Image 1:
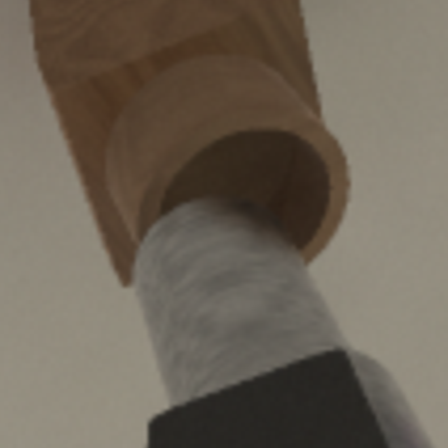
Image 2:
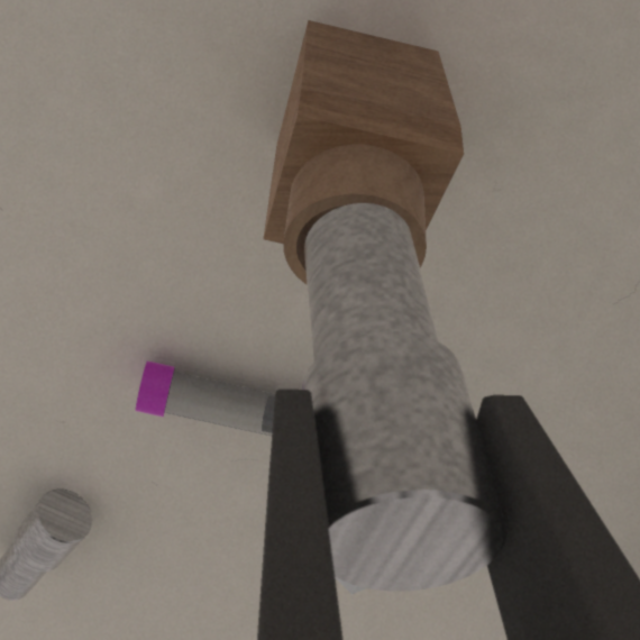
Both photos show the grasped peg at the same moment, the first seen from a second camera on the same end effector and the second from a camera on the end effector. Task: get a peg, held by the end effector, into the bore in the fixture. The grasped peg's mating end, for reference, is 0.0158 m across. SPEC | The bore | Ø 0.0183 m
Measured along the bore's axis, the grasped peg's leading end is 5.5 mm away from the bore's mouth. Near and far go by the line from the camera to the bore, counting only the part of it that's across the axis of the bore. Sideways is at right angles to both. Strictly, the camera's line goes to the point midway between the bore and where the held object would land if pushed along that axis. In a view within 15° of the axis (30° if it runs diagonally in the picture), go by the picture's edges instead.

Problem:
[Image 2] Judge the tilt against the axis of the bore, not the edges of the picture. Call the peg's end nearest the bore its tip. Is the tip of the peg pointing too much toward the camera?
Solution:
No
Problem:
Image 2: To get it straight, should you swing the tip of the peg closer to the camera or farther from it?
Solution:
closer
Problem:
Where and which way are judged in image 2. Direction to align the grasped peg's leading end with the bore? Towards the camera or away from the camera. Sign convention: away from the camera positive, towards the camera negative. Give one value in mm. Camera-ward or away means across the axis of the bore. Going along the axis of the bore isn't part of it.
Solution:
+5.6
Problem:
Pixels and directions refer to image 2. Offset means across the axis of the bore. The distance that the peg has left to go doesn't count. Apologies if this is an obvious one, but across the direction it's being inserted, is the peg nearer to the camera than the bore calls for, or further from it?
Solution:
nearer
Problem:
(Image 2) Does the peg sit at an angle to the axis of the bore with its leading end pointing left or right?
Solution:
Left
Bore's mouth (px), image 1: (245, 210)
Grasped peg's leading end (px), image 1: (213, 268)
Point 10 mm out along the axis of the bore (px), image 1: (282, 265)
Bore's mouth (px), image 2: (353, 249)
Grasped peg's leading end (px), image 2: (357, 247)
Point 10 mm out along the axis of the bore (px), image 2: (351, 295)
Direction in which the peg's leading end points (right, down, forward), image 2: [0.01, -0.69, 0.72]
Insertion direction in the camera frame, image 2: [0.13, -0.74, 0.66]
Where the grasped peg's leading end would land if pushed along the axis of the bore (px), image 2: (358, 222)
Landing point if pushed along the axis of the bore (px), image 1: (195, 237)
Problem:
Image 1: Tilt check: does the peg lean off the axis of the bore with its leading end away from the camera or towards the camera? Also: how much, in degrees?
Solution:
Away, 7.4 deg
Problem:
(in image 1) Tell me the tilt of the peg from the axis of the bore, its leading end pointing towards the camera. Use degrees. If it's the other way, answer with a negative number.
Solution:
-7.4
